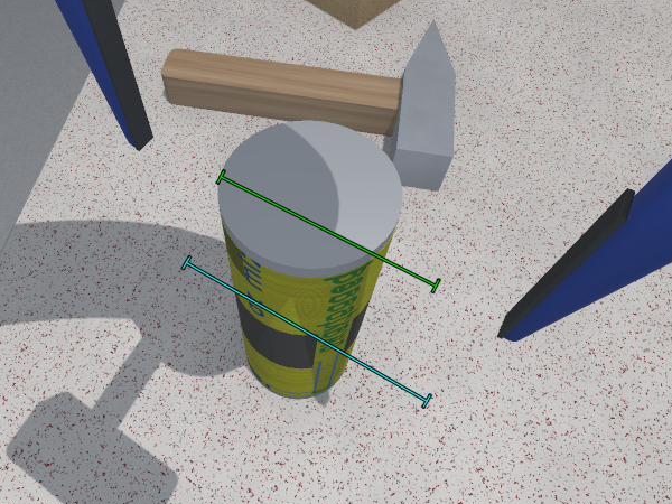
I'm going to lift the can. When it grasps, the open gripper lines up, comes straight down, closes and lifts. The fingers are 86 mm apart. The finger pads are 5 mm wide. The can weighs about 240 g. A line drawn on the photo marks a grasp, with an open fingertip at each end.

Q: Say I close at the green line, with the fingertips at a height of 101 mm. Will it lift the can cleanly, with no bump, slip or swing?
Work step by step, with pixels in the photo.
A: Open fingertips: (220, 176) and (435, 285)
Way in: clear.
The fingers overlap it by 33 mm from their tips.
Width at the pads: 50 mm
Once gripped, the pads press on it about 15° from head-on.
Weight: about 240 g
Center of mass: (302, 290), 9 mm horizontally from the middle of where it's gripped
The pads can hold that.
Answer: Yes
